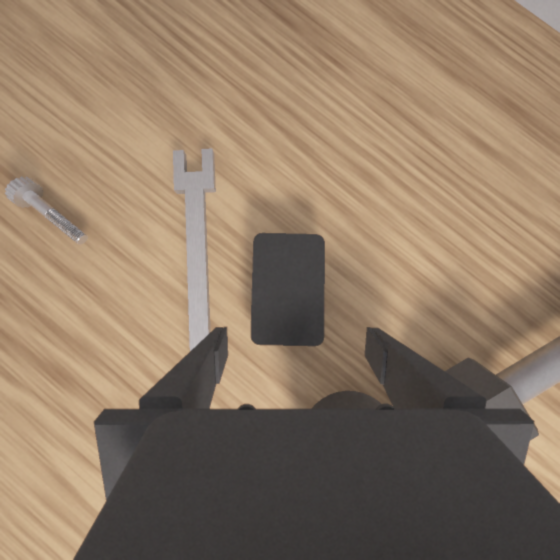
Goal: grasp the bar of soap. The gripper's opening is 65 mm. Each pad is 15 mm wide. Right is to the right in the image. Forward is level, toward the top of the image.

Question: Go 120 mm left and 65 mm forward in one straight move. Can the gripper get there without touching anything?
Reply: Yes.
